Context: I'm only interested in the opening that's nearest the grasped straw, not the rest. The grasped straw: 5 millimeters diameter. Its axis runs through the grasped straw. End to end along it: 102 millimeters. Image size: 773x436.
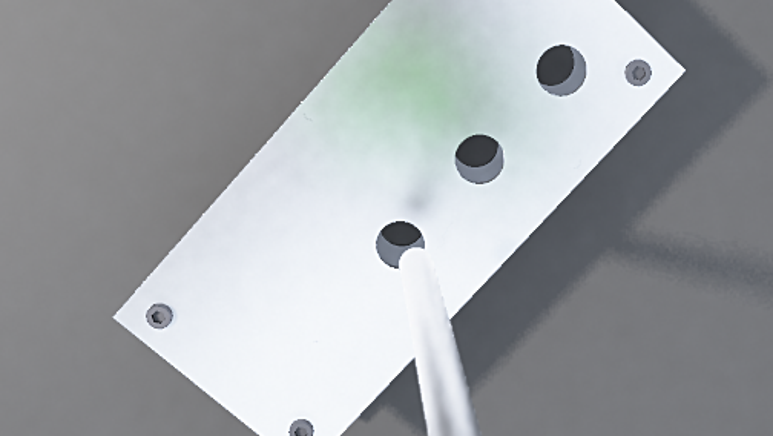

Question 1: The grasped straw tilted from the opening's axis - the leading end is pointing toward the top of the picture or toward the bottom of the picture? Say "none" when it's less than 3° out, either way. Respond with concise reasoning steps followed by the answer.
Leading end at (416, 264)
50 mm back along its center line: (443, 382)
If it were straight, that would be at (414, 375)
The difference has a component of 7.9 px toward the bottom of the picture
At about 8.65 px/mm, that's 7.9 / 8.65 = 0.9 mm
Its rear end leans asin(0.9 / 50) = 1° that way, so its leading end points toward the top of the picture
Final answer: none
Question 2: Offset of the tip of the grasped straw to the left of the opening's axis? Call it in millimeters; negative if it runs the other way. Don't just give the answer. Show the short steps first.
Leading end at (416, 264), opening at (400, 245)
Gap along the axis ≈ 20.4 mm
Pushed straight in, it lands at (416, 233)
Its miss has a component of 16.8 px to the right
Scale that way ≈ 6.06 px/mm
Offset = 16.8 / 6.06 = 2.8 mm
Final answer: -2.8
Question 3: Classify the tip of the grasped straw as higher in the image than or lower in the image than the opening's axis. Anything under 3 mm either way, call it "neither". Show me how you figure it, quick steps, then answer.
Leading end at (416, 264), opening at (400, 245)
Gap along the axis ≈ 20.4 mm
Pushed straight in, it lands at (416, 233)
Its miss has a component of 11.1 px toward the top of the picture
Scale that way ≈ 5.91 px/mm
Offset = 11.1 / 5.91 = 1.9 mm
Final answer: neither
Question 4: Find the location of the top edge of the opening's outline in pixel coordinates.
(399, 221)
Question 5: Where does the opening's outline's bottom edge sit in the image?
(400, 269)
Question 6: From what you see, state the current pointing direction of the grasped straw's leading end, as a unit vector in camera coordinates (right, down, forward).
[-0.11, -0.29, 0.95]
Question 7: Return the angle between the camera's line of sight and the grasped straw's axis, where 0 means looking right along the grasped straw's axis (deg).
15°
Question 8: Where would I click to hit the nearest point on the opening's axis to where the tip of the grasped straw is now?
(398, 276)
